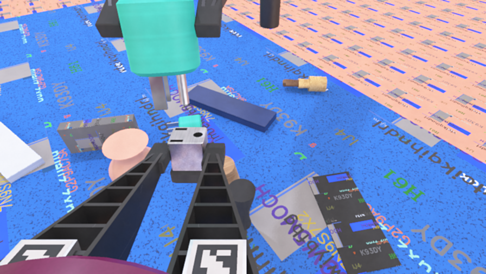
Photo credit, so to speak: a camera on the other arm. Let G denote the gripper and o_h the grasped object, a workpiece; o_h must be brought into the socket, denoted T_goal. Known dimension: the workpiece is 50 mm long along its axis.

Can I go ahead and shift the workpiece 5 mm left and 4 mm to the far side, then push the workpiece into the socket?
No. That move goes the wrong way. Swing the workpiece's back end 6.2 deg to the near side, pivoting on its leading end. Twist it 6.5 deg clockwise, as seen from its back end. Move the workpiece 5 mm right and 4 mm to the far side. Then guide it straight in.
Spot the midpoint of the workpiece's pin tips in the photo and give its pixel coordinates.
[173, 104]
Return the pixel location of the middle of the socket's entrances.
[187, 134]
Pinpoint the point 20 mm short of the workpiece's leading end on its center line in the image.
[167, 66]
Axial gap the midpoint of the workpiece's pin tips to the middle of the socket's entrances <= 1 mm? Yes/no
no
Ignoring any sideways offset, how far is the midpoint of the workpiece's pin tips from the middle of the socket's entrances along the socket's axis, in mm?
21 mm
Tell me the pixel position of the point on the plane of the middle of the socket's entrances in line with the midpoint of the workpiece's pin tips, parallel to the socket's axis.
[178, 139]
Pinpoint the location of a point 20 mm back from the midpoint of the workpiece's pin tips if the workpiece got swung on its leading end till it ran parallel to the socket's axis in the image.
[167, 67]
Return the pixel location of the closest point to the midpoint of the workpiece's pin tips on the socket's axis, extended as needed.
[183, 100]
